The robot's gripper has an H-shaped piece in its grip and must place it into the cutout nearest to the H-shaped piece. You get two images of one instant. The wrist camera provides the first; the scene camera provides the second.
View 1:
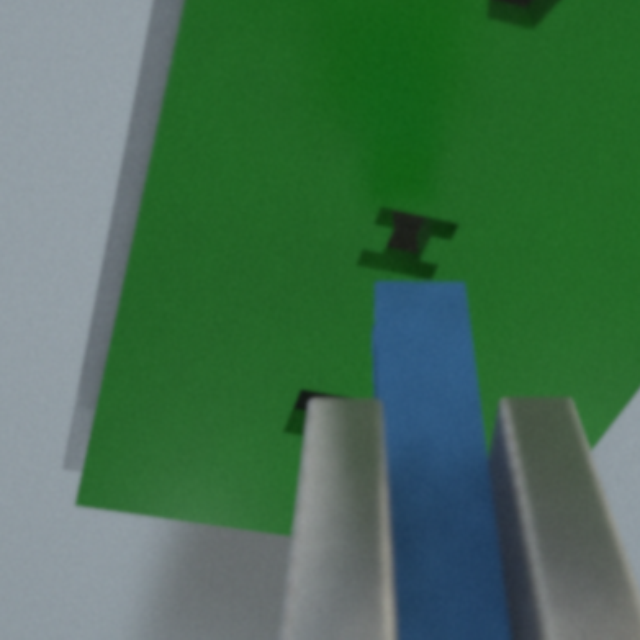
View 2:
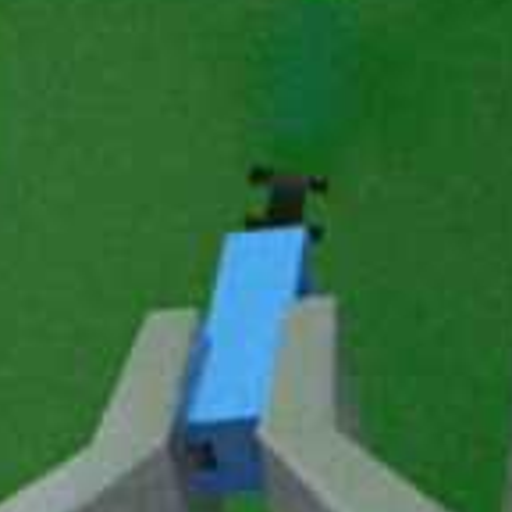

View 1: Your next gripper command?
Turn the H-shaped piece 16 deg clockwise, as seen from its tail end. Move the H-shaped piece 1 mm further from the camera. Then push it straight in.
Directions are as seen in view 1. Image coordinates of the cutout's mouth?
(406,244)
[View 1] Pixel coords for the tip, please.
(417,312)
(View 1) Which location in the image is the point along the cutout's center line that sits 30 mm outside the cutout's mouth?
(433,507)
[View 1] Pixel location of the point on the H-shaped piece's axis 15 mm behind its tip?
(427,449)
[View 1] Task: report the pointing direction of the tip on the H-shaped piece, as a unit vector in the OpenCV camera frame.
[0.00, -0.66, 0.75]
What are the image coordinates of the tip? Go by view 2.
(273,265)
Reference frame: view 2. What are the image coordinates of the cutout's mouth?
(285,206)
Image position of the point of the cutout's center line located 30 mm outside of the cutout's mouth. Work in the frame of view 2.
(249,370)
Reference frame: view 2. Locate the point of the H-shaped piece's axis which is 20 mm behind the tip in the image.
(251,375)
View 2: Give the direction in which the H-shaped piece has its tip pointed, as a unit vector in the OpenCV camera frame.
[0.10, -0.33, 0.94]
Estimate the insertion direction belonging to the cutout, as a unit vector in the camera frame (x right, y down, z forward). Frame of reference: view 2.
[0.11, -0.35, 0.93]
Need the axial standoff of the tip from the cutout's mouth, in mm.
10
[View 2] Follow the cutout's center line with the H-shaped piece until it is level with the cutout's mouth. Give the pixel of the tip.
(284,213)
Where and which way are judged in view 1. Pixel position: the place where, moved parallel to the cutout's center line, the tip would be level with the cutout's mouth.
(409,238)
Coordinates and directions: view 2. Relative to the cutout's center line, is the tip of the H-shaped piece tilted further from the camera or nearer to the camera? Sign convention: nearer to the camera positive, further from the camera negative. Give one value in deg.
-1
